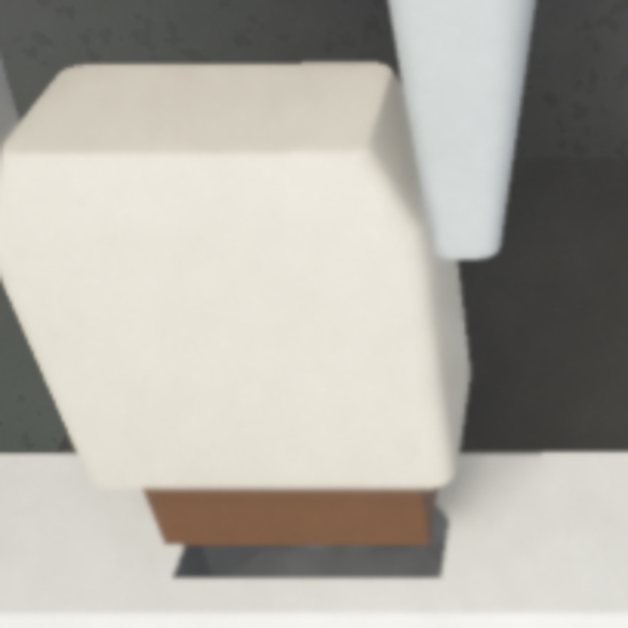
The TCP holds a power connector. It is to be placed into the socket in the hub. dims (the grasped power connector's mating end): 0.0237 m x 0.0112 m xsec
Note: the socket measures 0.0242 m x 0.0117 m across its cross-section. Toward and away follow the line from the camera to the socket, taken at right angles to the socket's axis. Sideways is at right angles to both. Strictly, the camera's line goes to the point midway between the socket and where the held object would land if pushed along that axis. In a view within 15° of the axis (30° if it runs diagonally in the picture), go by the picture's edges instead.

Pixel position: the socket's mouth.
(318, 529)
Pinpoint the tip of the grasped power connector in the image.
(309, 500)
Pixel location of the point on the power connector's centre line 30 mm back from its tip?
(237, 226)
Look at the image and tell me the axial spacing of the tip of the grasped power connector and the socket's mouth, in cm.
0.23 cm
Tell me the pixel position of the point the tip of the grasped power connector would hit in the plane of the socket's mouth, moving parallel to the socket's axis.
(314, 517)
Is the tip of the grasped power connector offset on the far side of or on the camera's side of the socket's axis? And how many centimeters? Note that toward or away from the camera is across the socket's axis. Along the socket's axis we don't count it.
far side, 0.17 cm
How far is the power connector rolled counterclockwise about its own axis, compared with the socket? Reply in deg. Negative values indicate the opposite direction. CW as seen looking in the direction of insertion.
0
